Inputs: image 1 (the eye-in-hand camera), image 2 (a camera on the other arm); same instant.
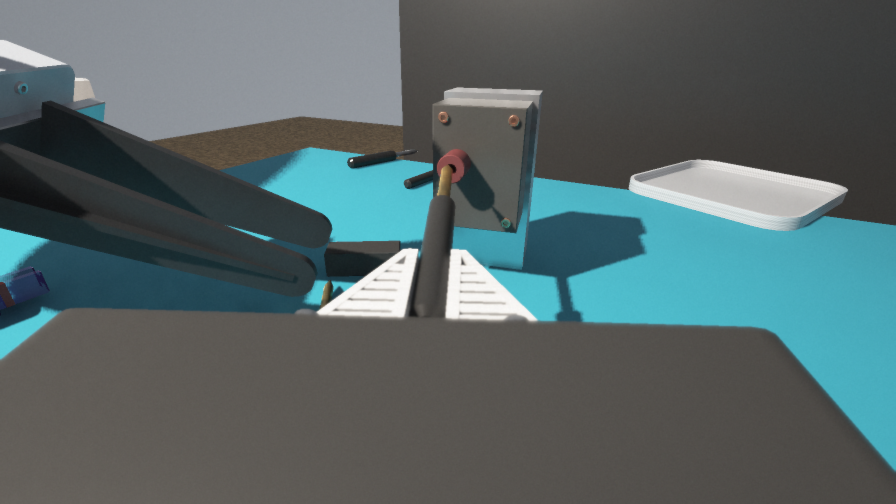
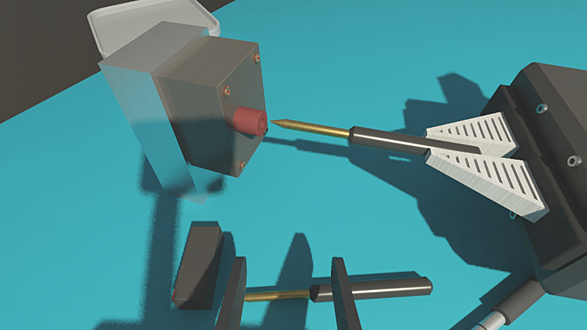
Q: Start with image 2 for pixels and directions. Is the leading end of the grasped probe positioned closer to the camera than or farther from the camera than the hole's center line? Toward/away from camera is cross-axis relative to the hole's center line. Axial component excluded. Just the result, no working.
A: closer

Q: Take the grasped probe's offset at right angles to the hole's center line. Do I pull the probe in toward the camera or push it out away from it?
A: Push it out away from the camera, 2.2 mm.

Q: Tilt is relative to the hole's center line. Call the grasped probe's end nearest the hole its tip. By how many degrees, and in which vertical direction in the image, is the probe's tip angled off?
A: 2.6° down

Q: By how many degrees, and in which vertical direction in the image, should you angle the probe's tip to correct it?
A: 2.6° up

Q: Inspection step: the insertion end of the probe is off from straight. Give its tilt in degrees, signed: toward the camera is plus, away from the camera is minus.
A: 13.6°

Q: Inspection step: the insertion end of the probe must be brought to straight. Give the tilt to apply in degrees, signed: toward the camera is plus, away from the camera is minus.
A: -13.6°
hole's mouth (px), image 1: (450, 169)
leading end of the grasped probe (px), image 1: (447, 165)
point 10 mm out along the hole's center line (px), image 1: (445, 175)
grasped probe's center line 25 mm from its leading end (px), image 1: (444, 188)
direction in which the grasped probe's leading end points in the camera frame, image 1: [0.05, -0.54, 0.84]
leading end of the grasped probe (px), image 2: (270, 121)
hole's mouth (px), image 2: (262, 123)
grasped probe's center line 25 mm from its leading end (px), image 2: (320, 129)
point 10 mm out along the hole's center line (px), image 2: (280, 127)
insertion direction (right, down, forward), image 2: [-0.94, -0.23, 0.26]
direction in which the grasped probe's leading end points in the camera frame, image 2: [-0.99, -0.17, 0.03]
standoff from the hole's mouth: 4.8 mm
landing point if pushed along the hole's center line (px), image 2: (261, 119)
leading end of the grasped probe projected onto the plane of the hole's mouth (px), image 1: (450, 162)
